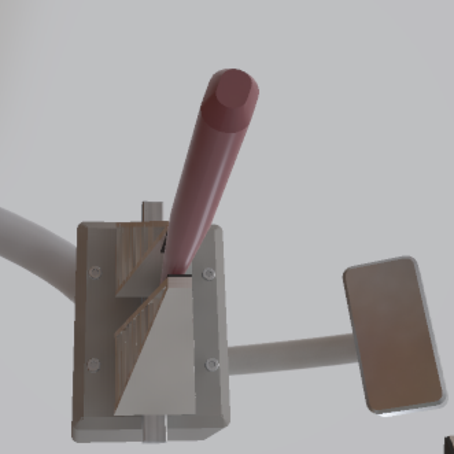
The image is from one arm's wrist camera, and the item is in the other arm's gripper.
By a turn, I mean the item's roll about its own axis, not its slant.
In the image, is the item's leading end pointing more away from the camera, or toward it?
Toward

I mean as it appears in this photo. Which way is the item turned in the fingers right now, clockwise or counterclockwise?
Clockwise
